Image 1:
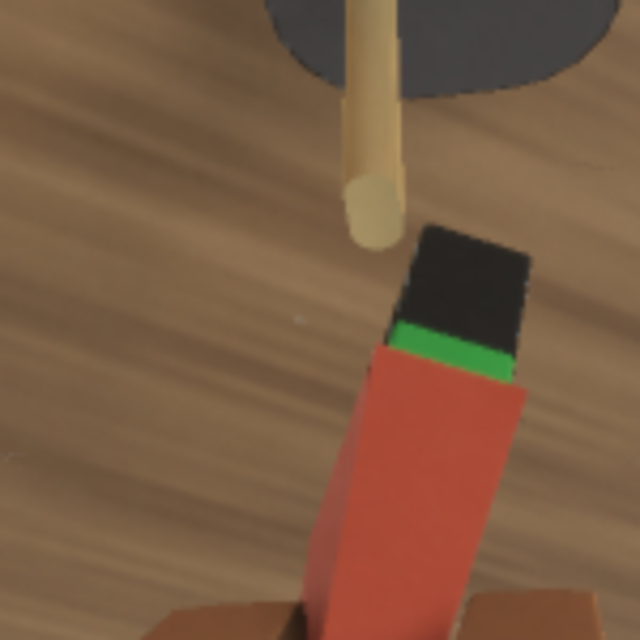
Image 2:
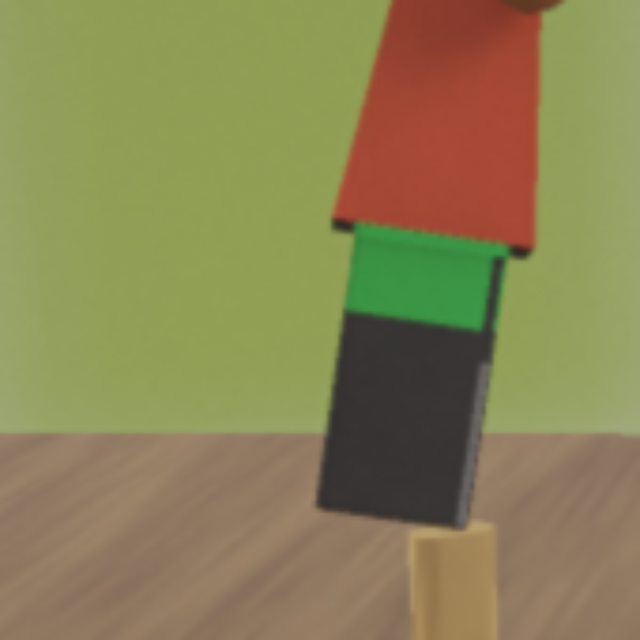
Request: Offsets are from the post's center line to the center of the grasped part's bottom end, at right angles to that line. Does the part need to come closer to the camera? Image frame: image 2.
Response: No.
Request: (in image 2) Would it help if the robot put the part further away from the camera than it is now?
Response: Yes
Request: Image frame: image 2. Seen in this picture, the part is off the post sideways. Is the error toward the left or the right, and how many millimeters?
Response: Toward the left, 4.8 mm
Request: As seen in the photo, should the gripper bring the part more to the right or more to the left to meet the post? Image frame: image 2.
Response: It should bring it more to the right.
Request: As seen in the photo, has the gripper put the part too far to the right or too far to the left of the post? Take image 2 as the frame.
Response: It has put it too far to the left.
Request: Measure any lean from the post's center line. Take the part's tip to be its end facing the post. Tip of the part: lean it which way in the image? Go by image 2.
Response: Right
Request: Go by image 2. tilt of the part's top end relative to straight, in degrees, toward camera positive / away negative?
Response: -13.1°
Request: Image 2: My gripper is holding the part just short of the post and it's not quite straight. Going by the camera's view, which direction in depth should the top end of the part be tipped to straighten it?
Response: Toward the camera
